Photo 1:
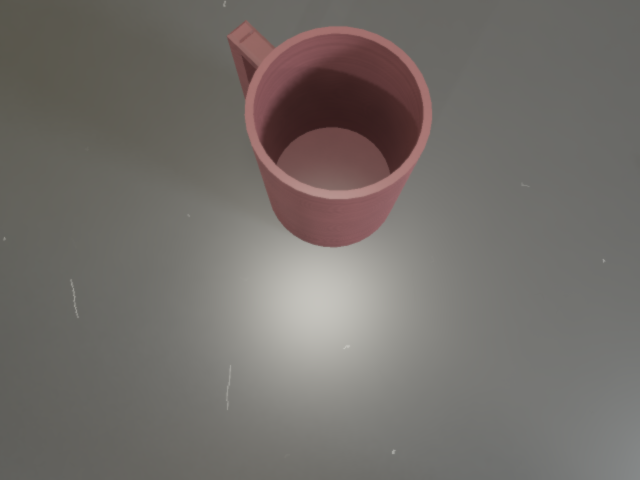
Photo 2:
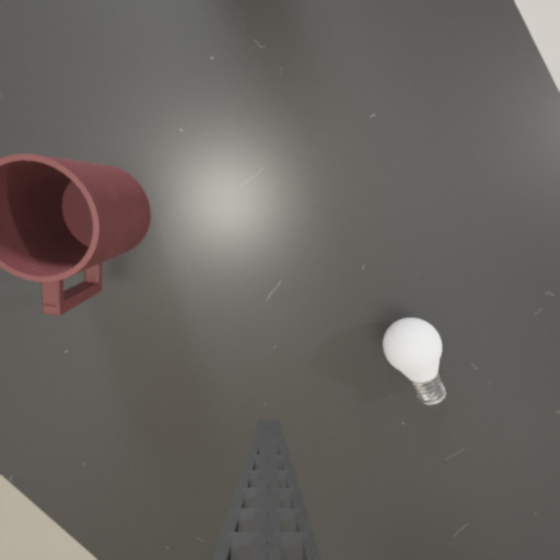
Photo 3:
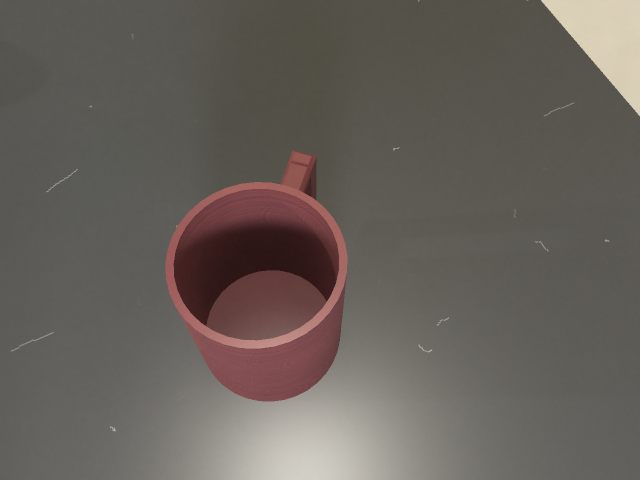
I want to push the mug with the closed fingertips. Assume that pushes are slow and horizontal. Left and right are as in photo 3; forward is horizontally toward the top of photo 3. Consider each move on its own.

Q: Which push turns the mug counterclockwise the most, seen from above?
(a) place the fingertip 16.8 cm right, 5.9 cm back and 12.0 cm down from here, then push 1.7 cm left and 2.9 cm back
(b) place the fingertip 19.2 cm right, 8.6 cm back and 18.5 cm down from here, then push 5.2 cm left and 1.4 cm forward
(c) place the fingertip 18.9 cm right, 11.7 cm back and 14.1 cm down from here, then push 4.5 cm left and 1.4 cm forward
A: (b)
